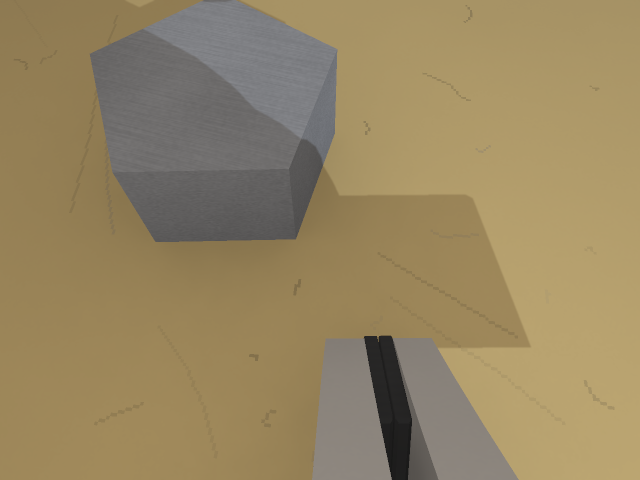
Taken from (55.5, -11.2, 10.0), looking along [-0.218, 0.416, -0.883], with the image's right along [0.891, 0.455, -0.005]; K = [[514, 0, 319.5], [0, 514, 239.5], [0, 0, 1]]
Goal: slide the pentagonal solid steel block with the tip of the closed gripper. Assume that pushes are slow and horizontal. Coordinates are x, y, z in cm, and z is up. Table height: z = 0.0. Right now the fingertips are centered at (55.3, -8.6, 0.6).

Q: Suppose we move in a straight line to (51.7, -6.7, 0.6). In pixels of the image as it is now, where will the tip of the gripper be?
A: (258, 207)

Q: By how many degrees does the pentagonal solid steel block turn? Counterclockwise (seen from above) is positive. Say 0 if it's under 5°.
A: 0
